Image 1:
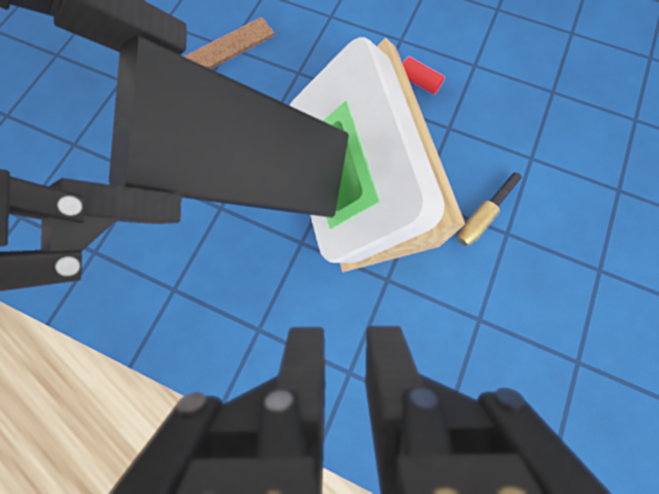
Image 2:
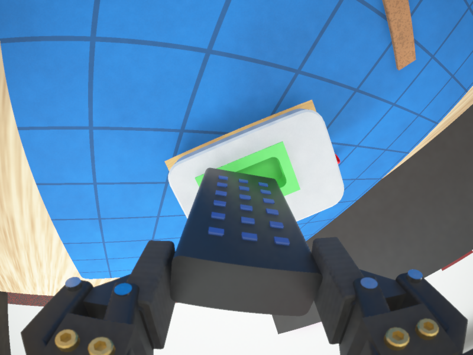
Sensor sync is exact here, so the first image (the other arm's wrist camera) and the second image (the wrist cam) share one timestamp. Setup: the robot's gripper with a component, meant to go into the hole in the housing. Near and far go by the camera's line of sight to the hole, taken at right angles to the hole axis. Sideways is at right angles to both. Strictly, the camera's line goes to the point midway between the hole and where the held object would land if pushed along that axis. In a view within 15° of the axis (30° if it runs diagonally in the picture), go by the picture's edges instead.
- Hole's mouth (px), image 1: (337,165)
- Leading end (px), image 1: (329,174)
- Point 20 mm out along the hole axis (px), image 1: (310,157)
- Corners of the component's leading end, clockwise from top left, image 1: (323,132), (349,131), (334,218), (310,213)
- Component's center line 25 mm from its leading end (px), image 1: (292,164)
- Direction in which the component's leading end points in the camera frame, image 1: [0.66, 0.02, 0.75]
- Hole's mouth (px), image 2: (248,184)
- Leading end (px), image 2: (239,187)
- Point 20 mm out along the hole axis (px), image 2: (250,195)
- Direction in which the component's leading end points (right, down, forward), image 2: [-0.01, -0.29, 0.96]
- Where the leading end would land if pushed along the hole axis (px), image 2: (239,184)
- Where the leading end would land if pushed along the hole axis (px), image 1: (336,176)

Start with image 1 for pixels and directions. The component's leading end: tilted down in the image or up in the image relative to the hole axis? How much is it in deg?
0.0 deg

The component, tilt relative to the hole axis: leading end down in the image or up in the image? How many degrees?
0.0 deg

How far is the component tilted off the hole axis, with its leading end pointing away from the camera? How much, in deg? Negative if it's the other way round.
0.0

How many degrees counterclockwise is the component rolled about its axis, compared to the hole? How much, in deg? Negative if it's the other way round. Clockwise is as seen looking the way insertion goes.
-33.2

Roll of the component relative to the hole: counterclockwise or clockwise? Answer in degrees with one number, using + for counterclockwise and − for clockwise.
-33.2

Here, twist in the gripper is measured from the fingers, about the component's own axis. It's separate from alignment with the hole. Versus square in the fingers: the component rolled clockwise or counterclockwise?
Clockwise

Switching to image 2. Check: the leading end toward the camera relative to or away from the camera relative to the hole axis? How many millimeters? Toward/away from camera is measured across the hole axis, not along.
1 mm toward
